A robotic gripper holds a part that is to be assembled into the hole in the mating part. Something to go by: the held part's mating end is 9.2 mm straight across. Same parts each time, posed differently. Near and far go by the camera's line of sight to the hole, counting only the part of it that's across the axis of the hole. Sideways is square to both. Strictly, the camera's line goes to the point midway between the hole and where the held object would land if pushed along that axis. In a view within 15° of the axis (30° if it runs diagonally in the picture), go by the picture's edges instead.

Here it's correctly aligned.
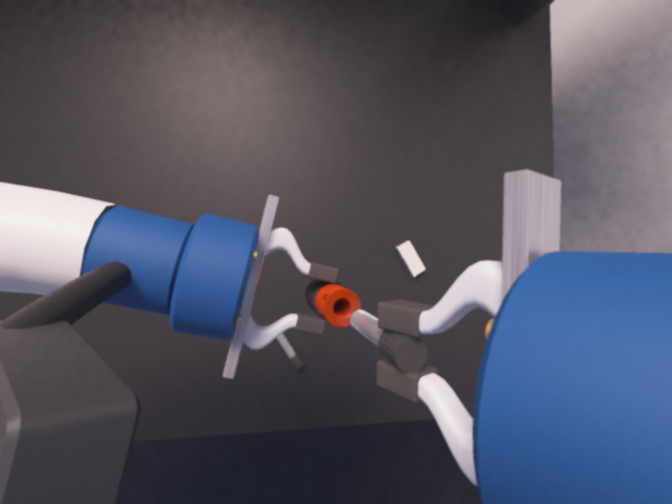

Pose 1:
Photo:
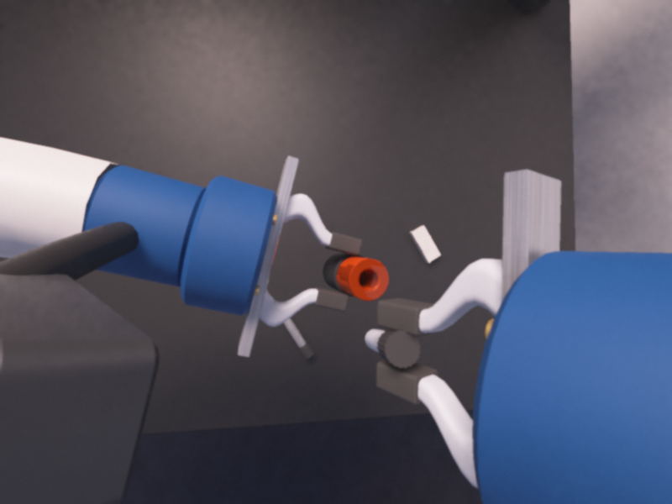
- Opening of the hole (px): x=369, y=279
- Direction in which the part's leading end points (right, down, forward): [-0.05, 0.19, 0.98]

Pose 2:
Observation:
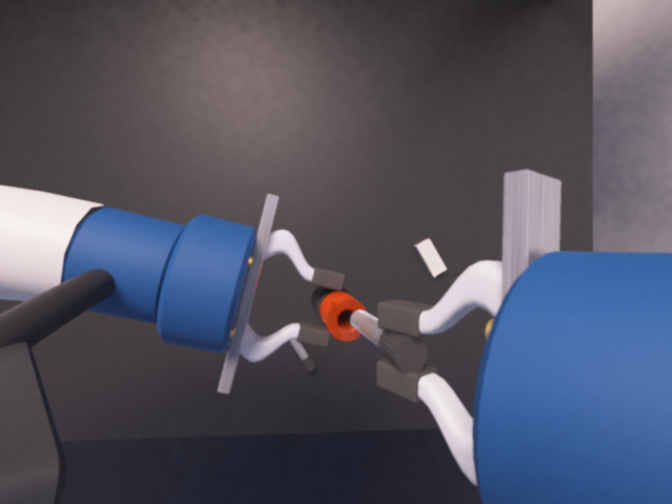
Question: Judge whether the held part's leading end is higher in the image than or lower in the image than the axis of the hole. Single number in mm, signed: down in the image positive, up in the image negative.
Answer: -2.8
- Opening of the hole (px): x=347, y=320
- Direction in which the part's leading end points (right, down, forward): [-0.24, -0.02, 0.97]

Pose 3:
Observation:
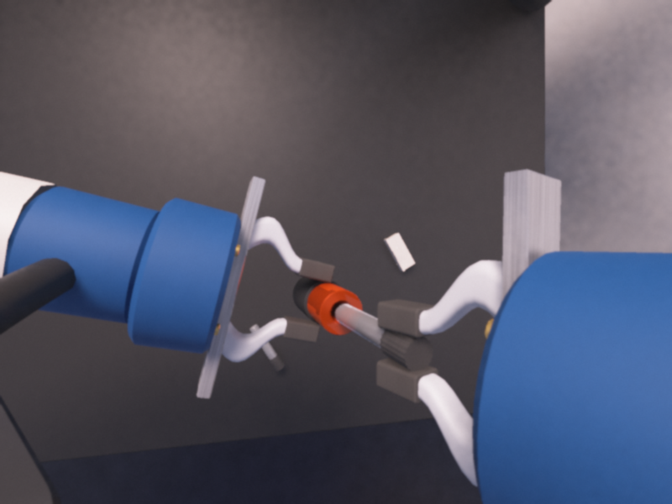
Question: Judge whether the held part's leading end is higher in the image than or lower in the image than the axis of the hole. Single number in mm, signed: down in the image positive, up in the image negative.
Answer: -0.2
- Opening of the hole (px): x=341, y=312
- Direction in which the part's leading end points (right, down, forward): [-0.43, -0.09, 0.90]

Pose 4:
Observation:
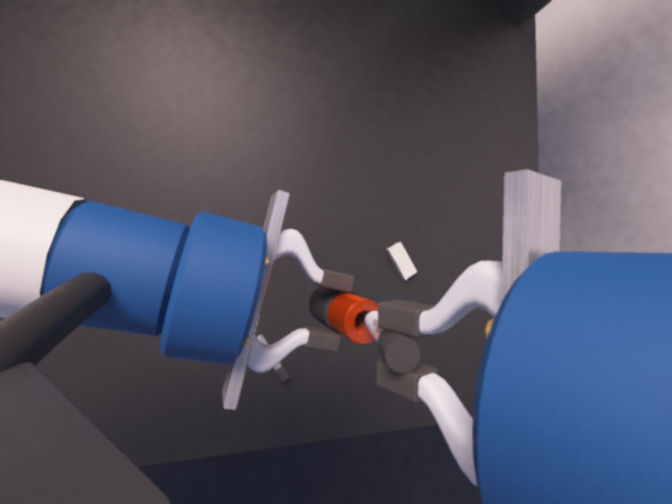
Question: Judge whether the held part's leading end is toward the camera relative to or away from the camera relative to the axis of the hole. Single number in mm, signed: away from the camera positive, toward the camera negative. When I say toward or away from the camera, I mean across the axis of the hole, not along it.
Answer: 1.9
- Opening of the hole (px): x=365, y=322
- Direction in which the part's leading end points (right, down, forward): [-0.05, 0.00, 1.00]
